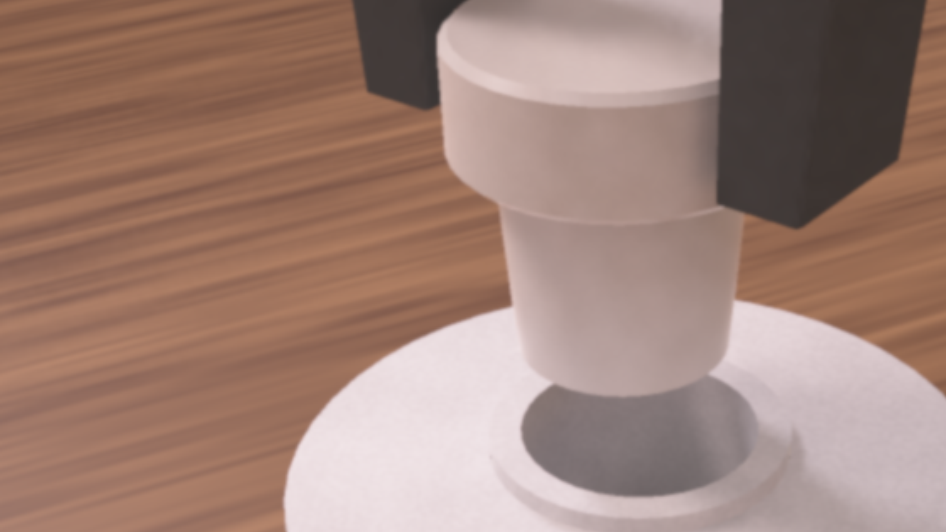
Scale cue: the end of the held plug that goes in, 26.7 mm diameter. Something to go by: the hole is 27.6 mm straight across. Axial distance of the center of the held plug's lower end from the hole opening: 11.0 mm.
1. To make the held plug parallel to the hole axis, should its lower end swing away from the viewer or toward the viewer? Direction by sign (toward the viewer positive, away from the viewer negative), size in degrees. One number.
0

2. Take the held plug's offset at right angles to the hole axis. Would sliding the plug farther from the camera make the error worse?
Yes

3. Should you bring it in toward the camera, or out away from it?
In toward the camera
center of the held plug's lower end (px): [623, 338]
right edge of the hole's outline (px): [758, 425]
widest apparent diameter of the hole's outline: 237 px
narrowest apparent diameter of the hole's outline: 134 px
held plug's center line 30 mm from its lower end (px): [620, 92]
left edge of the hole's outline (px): [520, 426]
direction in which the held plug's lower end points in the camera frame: [0.05, 0.83, 0.55]
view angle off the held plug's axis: 58 degrees
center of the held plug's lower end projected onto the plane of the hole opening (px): [624, 417]
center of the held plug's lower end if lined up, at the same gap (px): [638, 345]
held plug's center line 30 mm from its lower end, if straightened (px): [620, 92]
